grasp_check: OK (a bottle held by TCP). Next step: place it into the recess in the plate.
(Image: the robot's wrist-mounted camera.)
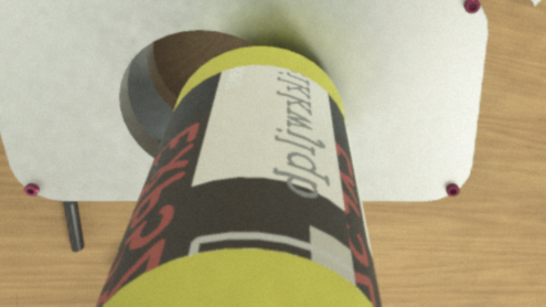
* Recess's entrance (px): [208, 108]
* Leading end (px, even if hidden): [260, 120]
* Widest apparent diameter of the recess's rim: 178 px
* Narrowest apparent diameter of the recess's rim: 145 px
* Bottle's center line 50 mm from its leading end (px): [248, 256]
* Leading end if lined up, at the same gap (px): [203, 120]
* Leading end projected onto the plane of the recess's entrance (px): [263, 109]
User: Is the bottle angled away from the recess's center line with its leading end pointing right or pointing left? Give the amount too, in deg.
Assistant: Left, 3°
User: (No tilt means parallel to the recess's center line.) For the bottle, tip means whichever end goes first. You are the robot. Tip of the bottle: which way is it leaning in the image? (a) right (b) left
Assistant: b
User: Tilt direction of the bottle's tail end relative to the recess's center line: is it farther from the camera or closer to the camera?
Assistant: Closer
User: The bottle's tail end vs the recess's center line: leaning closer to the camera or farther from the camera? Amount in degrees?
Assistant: Closer, 6°
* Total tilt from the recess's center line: 7°
